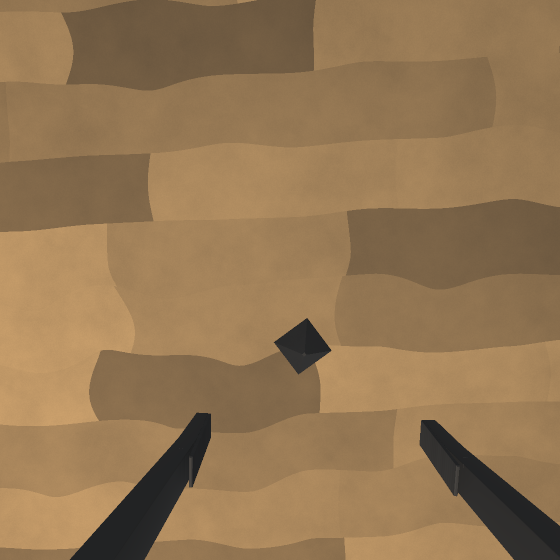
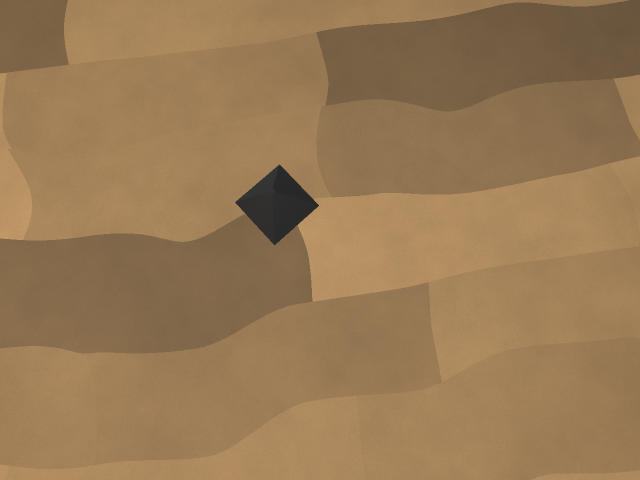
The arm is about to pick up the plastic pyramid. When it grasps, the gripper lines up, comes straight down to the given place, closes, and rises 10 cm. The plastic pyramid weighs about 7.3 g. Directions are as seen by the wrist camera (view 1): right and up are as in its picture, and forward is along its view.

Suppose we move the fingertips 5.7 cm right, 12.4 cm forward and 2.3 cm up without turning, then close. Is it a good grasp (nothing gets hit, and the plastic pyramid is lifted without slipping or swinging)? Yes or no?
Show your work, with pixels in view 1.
Open fingertips: [316, 331] and [434, 334]
Their height above the table: 0.8 cm
Way in: a finger hits the plastic pyramid at [308, 339].
Answer: No

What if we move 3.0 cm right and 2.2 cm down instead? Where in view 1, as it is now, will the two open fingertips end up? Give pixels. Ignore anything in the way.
[280, 477] and [490, 484]

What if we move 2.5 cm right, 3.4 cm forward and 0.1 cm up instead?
[271, 398] and [444, 404]

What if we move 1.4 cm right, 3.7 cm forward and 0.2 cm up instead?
[251, 395] and [421, 400]

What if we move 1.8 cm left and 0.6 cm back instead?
[164, 431] and [381, 438]
